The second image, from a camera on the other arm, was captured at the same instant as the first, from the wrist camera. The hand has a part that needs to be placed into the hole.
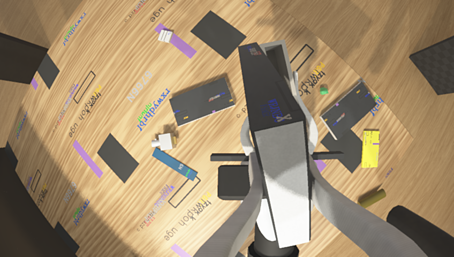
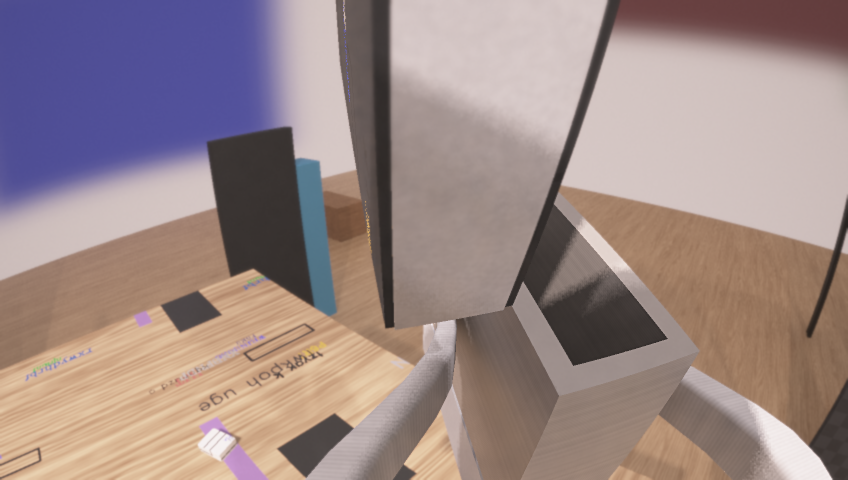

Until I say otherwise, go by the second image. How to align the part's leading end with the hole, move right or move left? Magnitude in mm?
22.6 mm right

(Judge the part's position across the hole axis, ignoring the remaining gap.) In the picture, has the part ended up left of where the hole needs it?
Yes

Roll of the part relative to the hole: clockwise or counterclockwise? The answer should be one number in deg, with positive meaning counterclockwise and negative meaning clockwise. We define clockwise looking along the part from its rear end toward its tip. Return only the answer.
+1

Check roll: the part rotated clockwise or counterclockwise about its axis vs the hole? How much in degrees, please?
1° counterclockwise

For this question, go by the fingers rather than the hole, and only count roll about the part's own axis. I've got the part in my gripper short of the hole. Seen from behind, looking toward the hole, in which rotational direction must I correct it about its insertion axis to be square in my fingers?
Clockwise

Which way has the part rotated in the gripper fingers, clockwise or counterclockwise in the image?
Counterclockwise

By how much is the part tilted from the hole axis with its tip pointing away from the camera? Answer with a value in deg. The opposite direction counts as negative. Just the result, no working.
+16

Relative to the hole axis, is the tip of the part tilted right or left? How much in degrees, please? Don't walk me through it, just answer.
4° left
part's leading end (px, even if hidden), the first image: (255, 80)
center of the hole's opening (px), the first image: (280, 80)
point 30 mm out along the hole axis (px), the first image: (287, 80)
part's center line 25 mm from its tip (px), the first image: (259, 91)
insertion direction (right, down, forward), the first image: [0.07, -0.23, 0.97]
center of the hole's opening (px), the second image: (531, 224)
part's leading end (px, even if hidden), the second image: (400, 148)
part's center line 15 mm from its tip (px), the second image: (401, 63)
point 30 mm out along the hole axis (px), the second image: (554, 52)
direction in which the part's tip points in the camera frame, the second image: [-0.04, 0.63, 0.77]
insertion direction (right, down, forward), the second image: [-0.01, 0.83, 0.56]
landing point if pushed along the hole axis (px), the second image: (401, 222)
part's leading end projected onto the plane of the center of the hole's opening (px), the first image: (254, 79)

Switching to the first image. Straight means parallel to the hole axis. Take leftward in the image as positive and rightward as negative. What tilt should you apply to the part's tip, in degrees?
-2°

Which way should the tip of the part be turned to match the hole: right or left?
Right

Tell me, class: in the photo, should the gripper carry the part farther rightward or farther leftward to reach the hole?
It should carry it farther rightward.
